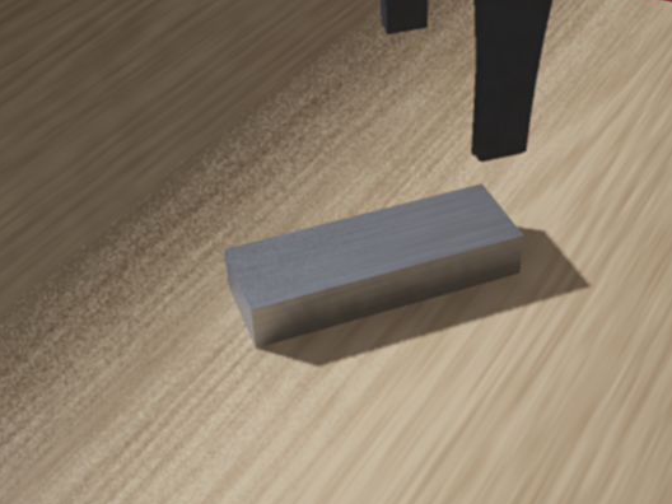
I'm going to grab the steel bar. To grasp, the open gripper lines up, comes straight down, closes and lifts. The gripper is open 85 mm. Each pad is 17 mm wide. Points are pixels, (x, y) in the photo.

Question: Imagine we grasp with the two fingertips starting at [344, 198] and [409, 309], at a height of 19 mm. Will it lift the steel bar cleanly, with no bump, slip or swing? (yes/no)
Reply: yes
